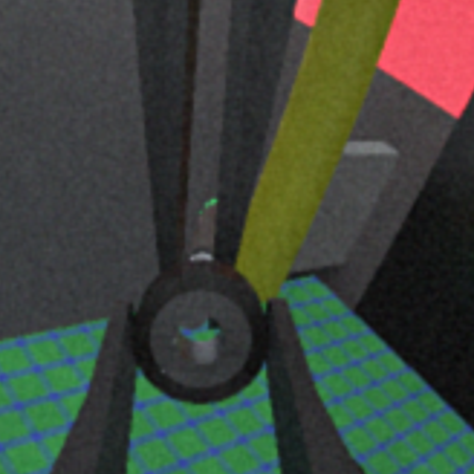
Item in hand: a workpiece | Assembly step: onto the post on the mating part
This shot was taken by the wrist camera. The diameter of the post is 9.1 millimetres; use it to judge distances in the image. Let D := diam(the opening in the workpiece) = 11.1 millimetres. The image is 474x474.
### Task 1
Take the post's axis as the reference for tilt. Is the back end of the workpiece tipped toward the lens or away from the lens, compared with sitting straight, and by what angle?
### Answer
Toward the lens, 4°
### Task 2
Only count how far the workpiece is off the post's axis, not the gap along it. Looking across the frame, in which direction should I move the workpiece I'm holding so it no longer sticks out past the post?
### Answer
To the left.
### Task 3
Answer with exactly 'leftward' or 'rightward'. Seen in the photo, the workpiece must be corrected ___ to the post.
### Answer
leftward
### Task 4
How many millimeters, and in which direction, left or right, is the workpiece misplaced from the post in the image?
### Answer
3 mm, right
